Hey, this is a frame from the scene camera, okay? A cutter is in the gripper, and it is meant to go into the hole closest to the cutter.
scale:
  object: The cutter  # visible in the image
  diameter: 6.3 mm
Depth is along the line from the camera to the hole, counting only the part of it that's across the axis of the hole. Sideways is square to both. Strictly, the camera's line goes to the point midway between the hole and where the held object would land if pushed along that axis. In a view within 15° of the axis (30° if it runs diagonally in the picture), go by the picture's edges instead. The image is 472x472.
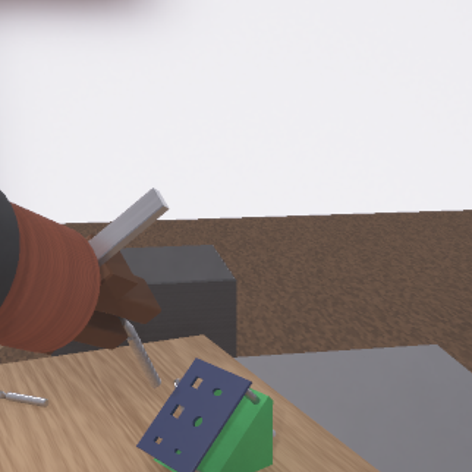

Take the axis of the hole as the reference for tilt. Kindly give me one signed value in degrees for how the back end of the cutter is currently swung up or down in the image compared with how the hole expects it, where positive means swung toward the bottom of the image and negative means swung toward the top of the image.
-20°
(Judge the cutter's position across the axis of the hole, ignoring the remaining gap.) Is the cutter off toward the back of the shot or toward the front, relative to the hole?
Toward the front
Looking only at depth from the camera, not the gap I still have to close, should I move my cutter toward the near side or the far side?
Toward the far side.
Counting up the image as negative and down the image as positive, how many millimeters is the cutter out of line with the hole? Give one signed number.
-1.7 mm
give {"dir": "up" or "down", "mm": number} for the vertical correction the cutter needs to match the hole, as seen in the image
{"dir": "down", "mm": 1.7}
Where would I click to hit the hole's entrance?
x=197, y=421
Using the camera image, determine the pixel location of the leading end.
x=156, y=384
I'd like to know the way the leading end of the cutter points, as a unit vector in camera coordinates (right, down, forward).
[0.32, 0.78, 0.54]
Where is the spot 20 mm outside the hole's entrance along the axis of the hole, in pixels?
x=177, y=405
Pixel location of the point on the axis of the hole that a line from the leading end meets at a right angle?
x=152, y=385
